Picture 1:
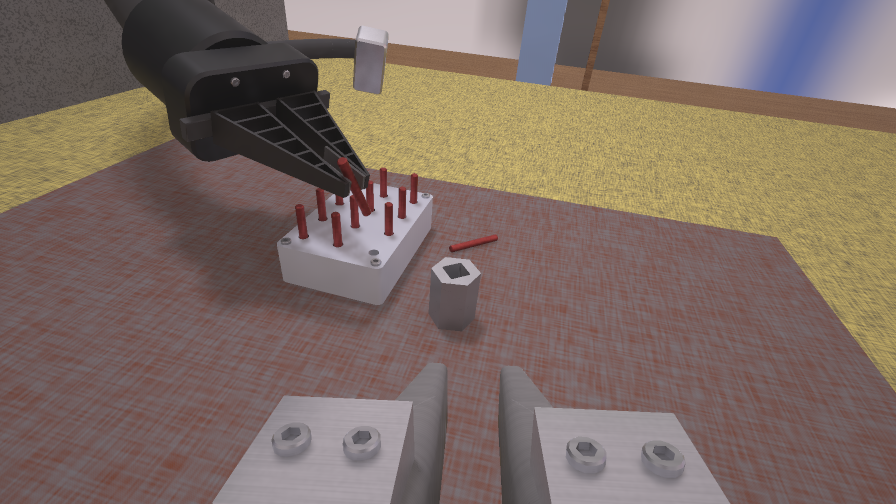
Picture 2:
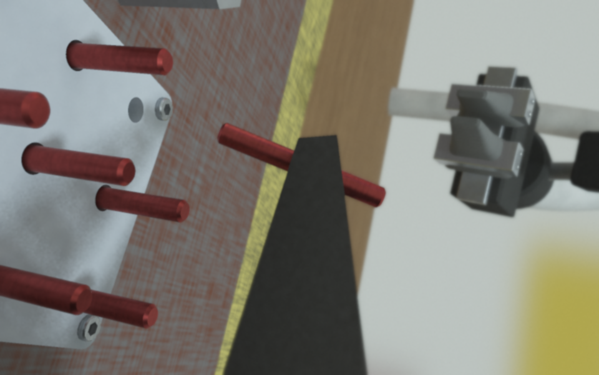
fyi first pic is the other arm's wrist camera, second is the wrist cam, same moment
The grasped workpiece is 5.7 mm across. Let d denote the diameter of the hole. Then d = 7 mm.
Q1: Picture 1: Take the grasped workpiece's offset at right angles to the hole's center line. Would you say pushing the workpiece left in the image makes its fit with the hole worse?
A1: Yes
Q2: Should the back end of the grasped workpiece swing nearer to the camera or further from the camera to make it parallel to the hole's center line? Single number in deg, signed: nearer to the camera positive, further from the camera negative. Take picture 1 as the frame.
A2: -17
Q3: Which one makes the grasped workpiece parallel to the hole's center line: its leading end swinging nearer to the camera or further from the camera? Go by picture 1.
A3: nearer
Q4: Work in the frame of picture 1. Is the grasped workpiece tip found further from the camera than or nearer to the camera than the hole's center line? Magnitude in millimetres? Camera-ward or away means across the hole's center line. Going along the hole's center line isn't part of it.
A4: further, 3 mm
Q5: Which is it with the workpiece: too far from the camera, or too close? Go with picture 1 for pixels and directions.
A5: Too far from the camera, 3 mm.
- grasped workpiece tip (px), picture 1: (367, 213)
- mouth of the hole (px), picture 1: (373, 252)
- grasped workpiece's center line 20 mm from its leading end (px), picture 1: (356, 191)
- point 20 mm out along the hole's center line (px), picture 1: (373, 226)
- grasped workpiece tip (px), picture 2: (220, 131)
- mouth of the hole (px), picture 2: (135, 110)
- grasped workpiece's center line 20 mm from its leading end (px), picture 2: (293, 162)
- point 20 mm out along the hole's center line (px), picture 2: (201, 116)
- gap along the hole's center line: 27 mm
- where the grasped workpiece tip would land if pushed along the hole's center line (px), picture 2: (128, 121)
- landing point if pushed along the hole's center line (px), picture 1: (368, 250)
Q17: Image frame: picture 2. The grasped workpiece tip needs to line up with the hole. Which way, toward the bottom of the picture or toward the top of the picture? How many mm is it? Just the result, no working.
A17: up, 3 mm
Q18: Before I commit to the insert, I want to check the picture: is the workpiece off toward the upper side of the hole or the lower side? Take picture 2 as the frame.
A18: It's off toward the lower side in the picture.
